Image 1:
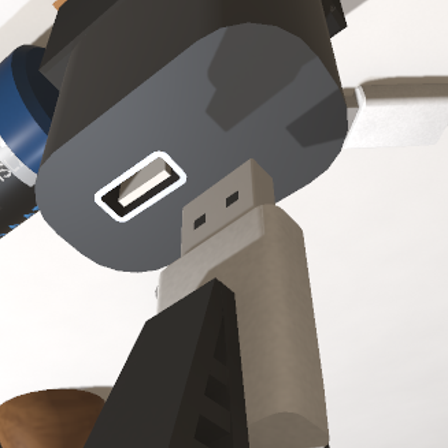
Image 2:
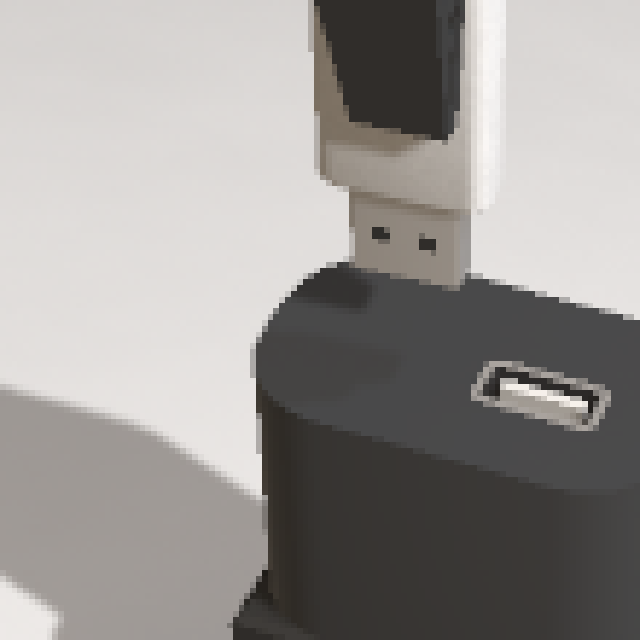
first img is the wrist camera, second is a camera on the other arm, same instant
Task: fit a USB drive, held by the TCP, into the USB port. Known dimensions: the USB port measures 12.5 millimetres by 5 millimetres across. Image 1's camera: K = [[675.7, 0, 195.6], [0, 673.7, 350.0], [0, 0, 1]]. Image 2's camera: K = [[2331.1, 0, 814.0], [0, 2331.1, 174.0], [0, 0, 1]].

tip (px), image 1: (226, 193)
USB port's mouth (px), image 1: (139, 188)
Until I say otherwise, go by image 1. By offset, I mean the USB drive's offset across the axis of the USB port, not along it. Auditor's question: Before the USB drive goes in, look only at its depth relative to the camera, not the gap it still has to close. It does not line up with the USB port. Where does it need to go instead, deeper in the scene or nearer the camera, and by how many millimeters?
Deeper in the scene, 9.3 mm
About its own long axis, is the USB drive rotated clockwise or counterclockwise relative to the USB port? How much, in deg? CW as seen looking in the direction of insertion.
counterclockwise, 4°
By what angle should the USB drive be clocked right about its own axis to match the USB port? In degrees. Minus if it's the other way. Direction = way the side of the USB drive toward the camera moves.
4
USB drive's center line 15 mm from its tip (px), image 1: (228, 272)
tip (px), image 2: (412, 266)
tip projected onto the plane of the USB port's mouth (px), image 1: (225, 139)
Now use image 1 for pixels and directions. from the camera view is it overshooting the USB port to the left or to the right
to the right
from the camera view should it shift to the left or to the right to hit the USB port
to the left
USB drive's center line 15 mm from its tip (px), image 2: (410, 156)
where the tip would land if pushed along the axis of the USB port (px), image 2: (413, 351)
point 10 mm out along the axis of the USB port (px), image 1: (135, 230)
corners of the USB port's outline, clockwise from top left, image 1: (98, 197), (160, 155), (181, 178), (121, 218)
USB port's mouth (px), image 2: (541, 394)
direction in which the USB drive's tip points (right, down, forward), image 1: [0.01, -0.77, 0.64]
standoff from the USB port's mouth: 12.5 mm
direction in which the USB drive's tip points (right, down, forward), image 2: [-0.10, 0.77, 0.63]
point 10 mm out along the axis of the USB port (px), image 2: (543, 327)
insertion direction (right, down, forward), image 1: [0.01, -0.77, 0.64]
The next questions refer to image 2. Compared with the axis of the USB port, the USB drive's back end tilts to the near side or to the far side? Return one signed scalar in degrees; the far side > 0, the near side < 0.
0
